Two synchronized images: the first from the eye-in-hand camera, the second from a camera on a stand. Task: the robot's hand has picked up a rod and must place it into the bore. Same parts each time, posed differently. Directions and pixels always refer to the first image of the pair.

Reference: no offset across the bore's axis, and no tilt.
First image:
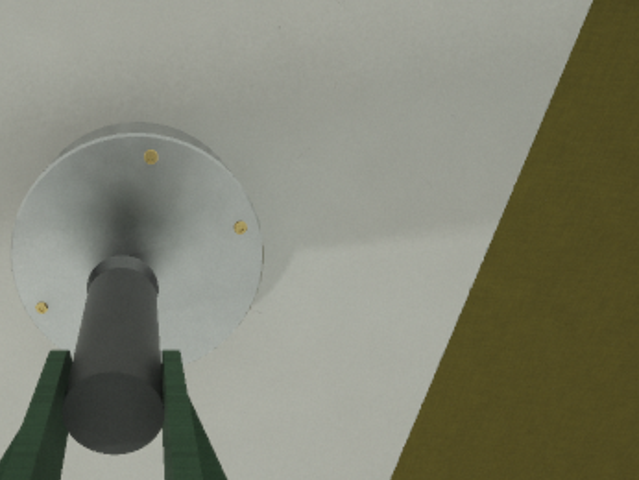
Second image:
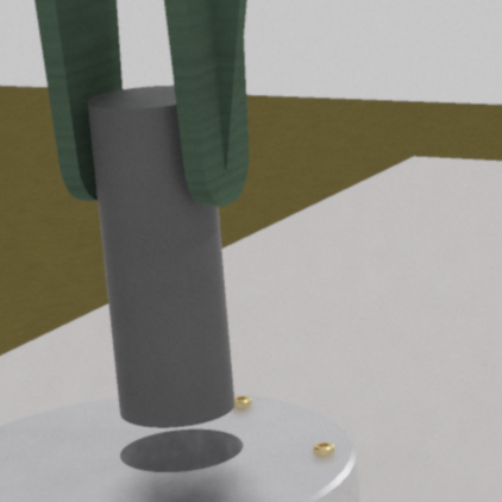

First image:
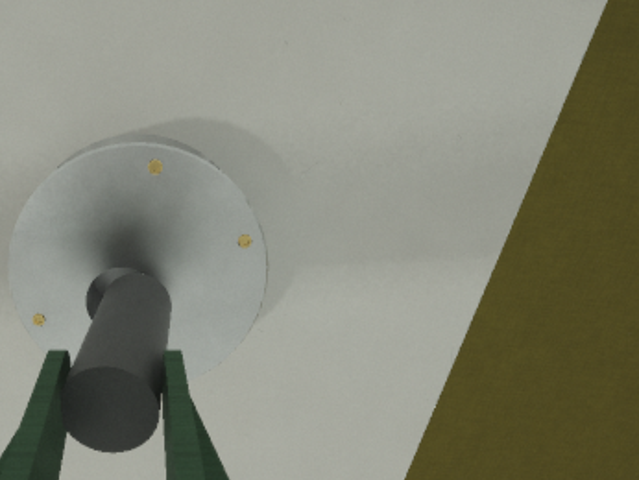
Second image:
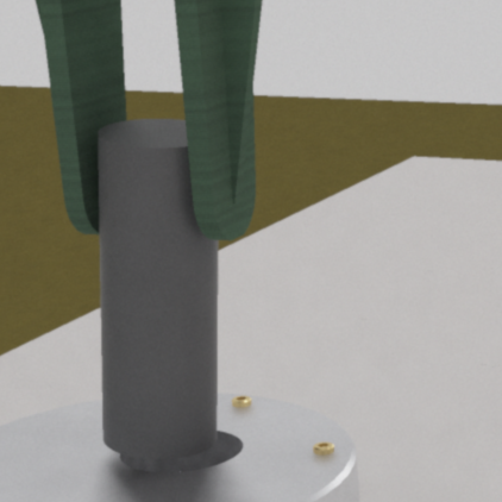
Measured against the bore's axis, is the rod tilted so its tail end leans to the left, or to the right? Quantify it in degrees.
left, 6 degrees
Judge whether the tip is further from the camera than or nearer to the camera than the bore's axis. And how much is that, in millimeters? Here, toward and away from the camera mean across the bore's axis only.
0 mm
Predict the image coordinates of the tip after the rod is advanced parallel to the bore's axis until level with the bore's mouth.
[137, 303]

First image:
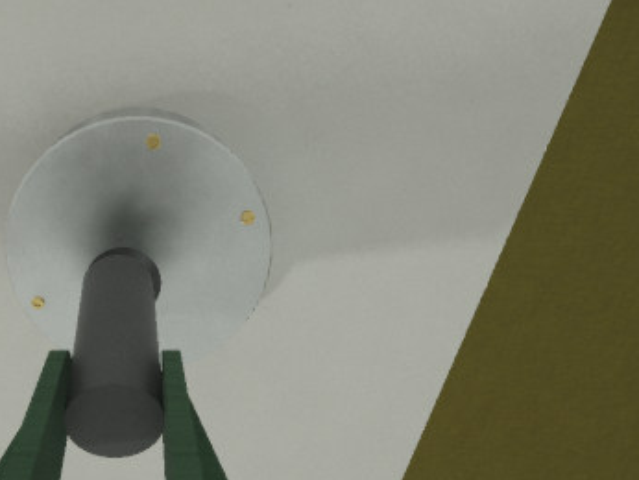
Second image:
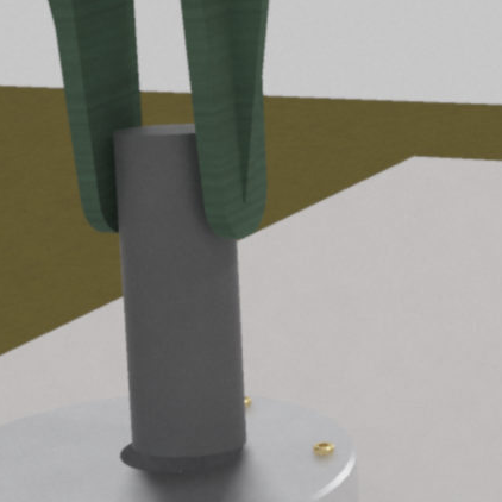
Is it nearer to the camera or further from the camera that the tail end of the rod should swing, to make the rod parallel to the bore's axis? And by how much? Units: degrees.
nearer, 6 degrees
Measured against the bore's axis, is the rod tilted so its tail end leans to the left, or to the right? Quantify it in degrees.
right, 2 degrees
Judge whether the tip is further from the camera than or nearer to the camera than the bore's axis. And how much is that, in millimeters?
further, 1 mm
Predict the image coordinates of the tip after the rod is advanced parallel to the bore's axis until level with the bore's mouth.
[118, 285]

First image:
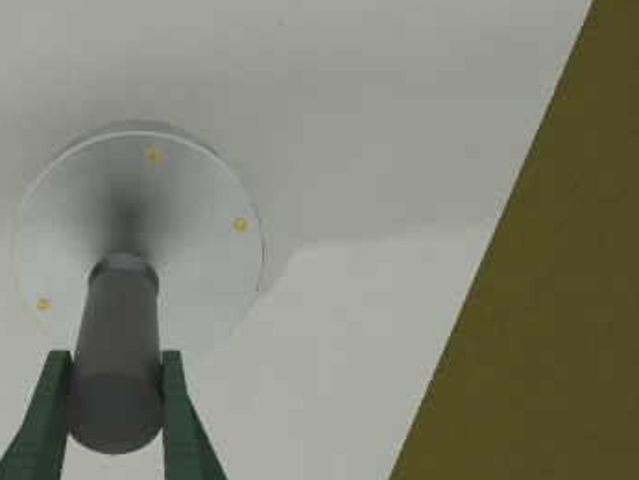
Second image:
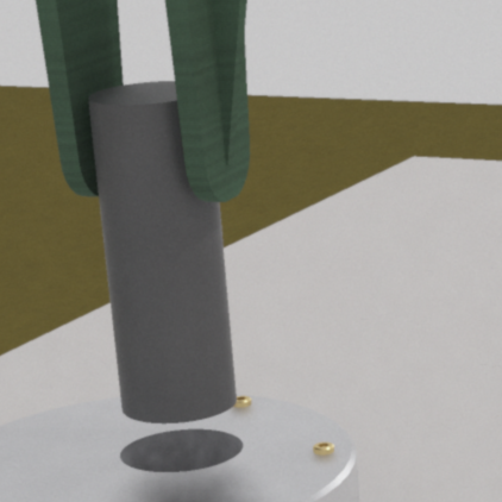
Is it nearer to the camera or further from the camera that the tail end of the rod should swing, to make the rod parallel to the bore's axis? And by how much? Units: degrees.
0 degrees
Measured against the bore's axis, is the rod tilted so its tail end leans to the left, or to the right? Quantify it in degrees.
0 degrees
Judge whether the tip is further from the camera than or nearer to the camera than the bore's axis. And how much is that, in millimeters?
0 mm
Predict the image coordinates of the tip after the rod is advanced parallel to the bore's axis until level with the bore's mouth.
[122, 288]

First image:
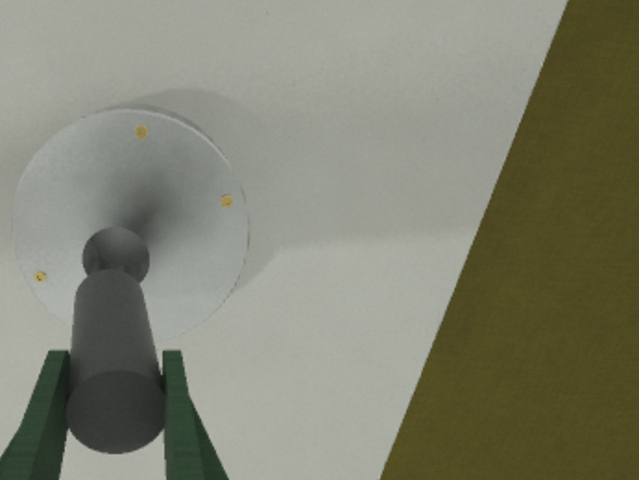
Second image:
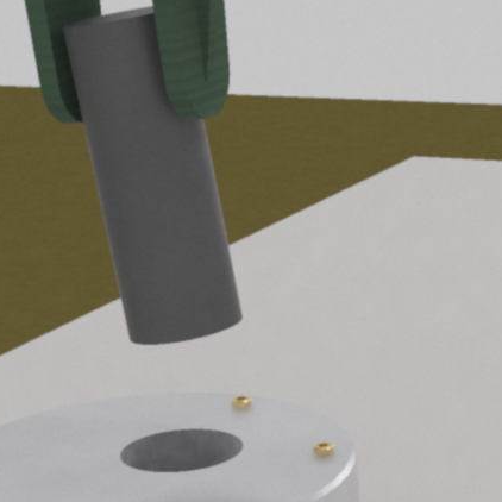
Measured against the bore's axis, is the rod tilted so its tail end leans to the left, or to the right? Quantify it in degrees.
right, 7 degrees
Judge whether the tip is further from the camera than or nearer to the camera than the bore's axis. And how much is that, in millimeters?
further, 7 mm
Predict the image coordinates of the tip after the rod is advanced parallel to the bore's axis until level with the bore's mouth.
[116, 276]

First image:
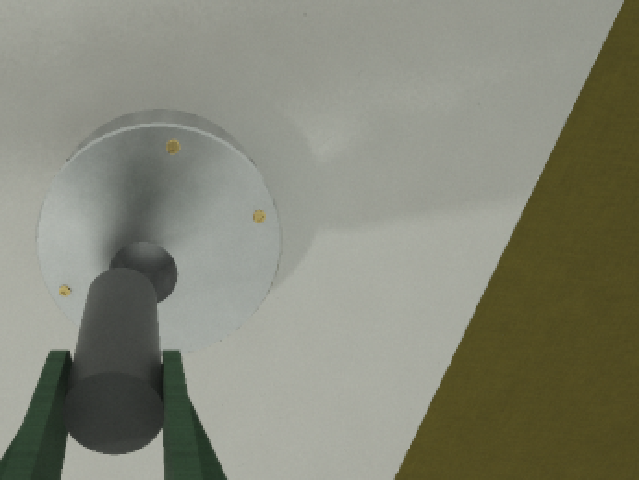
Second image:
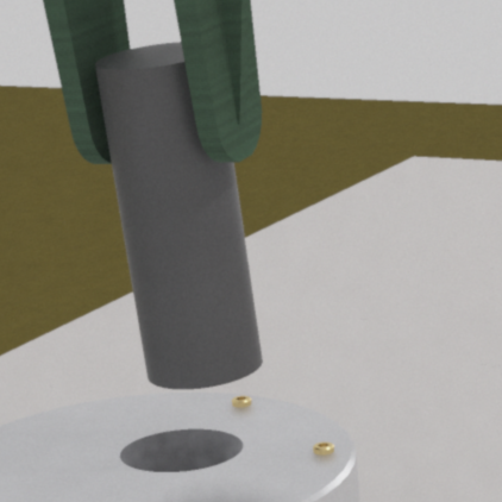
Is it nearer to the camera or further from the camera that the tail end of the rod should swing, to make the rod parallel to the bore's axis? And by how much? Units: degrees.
further, 3 degrees
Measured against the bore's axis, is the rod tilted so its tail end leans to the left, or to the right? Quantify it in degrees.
right, 2 degrees
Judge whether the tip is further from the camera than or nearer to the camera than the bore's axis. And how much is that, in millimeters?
further, 3 mm
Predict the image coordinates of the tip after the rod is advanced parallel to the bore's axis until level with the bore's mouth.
[125, 278]
